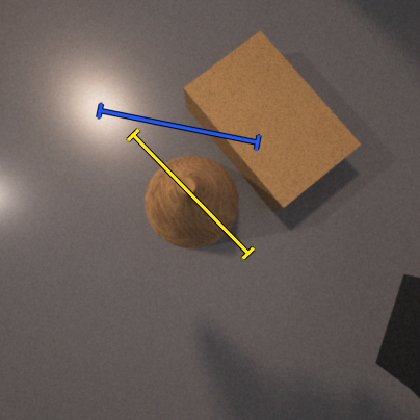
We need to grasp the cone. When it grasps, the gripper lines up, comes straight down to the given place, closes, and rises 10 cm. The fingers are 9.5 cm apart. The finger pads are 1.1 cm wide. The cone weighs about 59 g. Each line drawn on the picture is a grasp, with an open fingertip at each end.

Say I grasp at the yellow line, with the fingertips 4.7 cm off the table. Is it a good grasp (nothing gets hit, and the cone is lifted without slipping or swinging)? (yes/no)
yes
